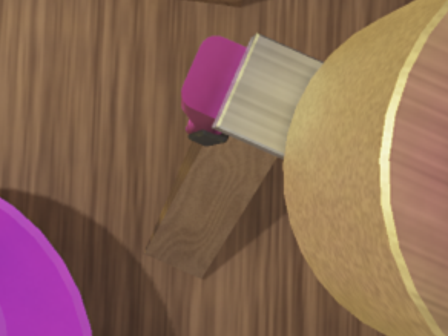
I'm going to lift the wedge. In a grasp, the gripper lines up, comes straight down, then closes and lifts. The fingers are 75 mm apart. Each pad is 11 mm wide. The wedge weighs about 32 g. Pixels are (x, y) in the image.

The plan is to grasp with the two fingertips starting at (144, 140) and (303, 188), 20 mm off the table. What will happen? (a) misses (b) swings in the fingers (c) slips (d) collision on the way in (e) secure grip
e
